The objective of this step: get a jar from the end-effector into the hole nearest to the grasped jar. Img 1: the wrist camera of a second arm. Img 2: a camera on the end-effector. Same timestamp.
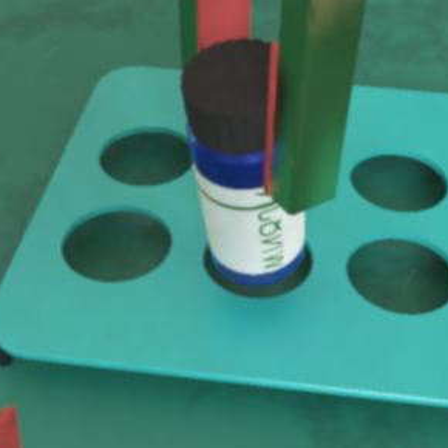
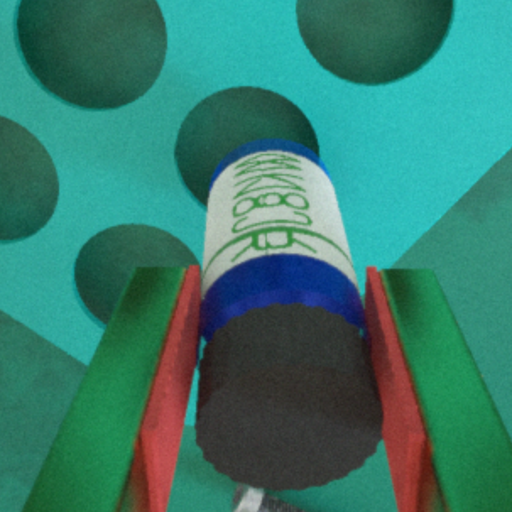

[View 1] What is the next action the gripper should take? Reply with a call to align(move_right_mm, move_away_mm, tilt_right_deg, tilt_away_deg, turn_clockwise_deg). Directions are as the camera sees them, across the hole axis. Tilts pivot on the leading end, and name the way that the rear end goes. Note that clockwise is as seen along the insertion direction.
align(0.0, 7.6, 6, 8, 0)
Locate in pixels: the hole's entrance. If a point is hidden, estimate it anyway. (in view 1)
(257, 256)
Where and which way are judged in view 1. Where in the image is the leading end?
(258, 251)
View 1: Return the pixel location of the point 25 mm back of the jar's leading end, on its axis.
(252, 198)
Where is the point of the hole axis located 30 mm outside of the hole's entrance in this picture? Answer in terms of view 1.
(261, 186)
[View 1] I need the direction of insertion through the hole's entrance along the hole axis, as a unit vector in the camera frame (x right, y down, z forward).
[-0.03, 0.65, 0.76]
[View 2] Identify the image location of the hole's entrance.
(246, 157)
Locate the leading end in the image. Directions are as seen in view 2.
(270, 189)
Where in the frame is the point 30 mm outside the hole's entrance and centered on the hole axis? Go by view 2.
(238, 204)
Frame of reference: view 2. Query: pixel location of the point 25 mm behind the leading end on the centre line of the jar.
(275, 251)
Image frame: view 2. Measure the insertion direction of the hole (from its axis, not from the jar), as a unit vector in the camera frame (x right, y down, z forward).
[0.03, -0.34, 0.94]
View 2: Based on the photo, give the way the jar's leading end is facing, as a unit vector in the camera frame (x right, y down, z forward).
[-0.04, -0.49, 0.87]
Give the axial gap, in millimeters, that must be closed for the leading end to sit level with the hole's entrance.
10.3 mm
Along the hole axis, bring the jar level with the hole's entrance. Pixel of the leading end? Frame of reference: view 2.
(271, 174)
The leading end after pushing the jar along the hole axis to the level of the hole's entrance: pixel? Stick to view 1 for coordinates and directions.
(257, 273)
